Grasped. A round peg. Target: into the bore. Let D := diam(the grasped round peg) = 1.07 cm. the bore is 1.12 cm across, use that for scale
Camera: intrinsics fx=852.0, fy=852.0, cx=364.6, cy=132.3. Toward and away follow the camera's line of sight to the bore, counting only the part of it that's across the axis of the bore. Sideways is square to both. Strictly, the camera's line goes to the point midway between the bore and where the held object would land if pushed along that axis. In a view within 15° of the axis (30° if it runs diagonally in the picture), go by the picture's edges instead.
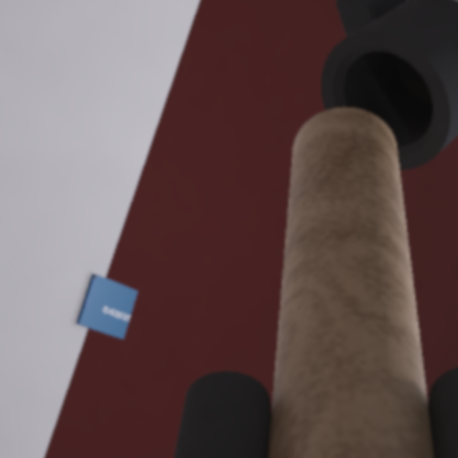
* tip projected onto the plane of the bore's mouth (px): (383,122)
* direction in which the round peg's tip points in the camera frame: [-0.03, -0.50, 0.86]
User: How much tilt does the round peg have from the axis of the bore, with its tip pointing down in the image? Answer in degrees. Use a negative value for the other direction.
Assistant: -24
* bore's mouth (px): (383,103)
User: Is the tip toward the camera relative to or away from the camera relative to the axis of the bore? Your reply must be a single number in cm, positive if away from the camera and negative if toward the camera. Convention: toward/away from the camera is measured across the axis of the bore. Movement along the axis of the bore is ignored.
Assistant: 0.17
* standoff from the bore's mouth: 0.79 cm
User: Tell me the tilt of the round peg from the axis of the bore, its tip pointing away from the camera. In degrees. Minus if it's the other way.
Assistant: 22
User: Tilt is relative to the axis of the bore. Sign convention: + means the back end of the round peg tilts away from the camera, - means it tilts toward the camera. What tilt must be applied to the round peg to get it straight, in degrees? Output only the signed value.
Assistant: +22
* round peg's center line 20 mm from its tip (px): (347,280)
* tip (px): (345,153)
